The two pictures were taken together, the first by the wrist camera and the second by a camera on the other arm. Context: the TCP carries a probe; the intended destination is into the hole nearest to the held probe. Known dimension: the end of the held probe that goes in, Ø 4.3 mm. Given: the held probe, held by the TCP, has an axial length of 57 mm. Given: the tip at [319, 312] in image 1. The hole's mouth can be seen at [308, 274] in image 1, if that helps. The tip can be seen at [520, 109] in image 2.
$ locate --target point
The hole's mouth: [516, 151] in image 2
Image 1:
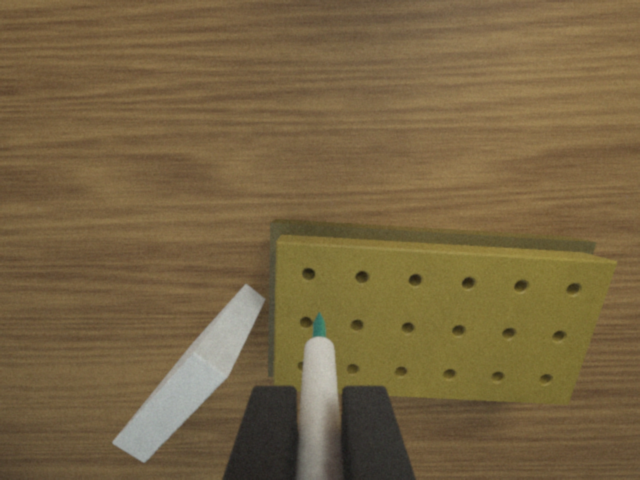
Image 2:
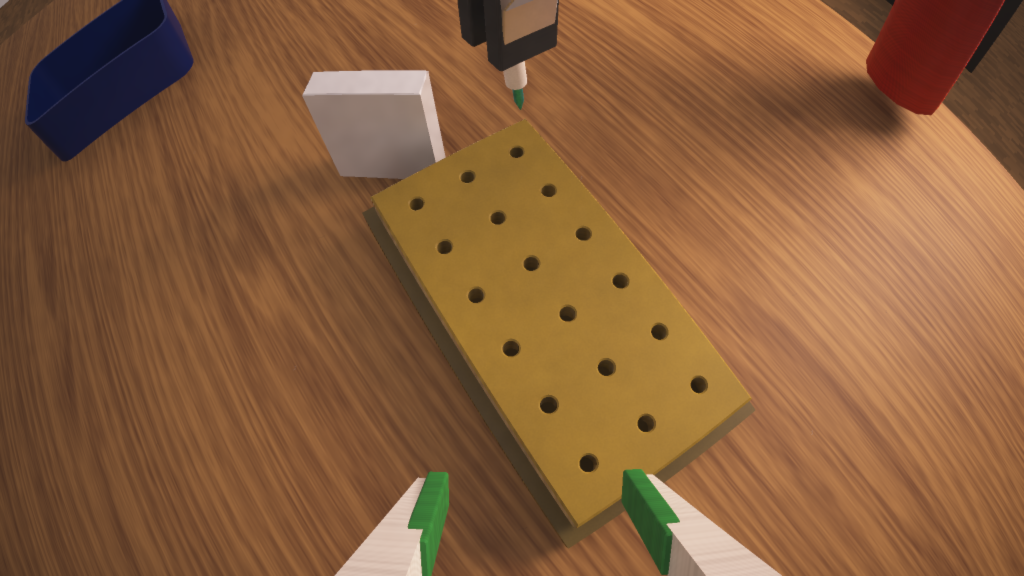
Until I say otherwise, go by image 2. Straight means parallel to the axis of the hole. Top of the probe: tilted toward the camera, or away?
Toward
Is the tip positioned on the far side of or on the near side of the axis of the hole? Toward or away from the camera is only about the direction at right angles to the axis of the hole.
near side
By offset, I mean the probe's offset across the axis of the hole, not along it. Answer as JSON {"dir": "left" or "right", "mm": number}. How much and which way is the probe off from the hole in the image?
{"dir": "right", "mm": 2.3}
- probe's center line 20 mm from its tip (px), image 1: [319, 354]
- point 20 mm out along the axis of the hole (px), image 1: [306, 291]
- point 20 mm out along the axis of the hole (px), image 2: [515, 124]
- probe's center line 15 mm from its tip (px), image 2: [516, 86]
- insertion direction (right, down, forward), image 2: [0.02, 0.41, 0.91]
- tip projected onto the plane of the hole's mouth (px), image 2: [521, 160]
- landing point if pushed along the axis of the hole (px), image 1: [319, 276]
